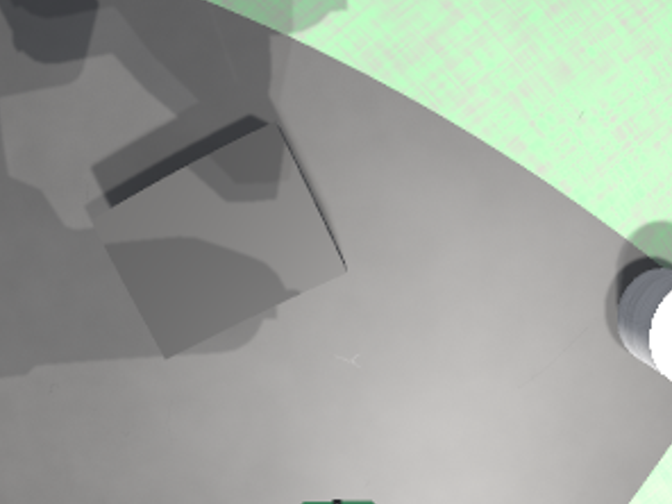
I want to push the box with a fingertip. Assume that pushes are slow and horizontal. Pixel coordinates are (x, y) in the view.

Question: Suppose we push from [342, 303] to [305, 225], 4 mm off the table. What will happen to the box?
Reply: It slides, and turns counterclockwise by about 25° (seen from above).
